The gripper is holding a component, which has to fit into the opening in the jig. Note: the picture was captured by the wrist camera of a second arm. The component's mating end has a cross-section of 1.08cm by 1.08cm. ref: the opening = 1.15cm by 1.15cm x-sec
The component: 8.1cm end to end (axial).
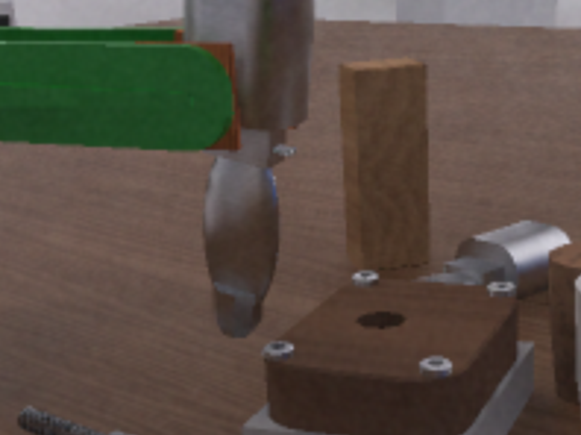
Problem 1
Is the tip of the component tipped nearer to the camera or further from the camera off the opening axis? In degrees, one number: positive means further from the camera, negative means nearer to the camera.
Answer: 9
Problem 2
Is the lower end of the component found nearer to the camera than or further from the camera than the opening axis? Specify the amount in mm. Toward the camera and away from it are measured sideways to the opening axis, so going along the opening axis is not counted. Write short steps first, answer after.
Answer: Tip at (236, 330), opening at (381, 319)
Gap along the axis ≈ 0.9 mm
Pushed straight in, it lands at (236, 333)
Its miss has a component of 5.3 px nearer to the camera
Scale that way ≈ 1.43 px/mm
Offset = 5.3 / 1.43 = 3.7 mm
Answer: 3.7 mm nearer
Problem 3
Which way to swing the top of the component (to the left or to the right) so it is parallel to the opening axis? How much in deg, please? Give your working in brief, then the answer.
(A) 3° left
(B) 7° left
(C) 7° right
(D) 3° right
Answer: Tip at (236, 330)
50 mm back along its center line: (245, 124)
If it were straight, that would be at (218, 115)
The difference has a component of 28.0 px to the right
At about 4.63 px/mm, that's 28.0 / 4.63 = 6.0 mm
Its top leans asin(6.0 / 50) = 7° that way, so its tip points to the left
Answer: B
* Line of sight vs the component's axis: 61°
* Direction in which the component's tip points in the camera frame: [-0.08, 0.86, 0.50]
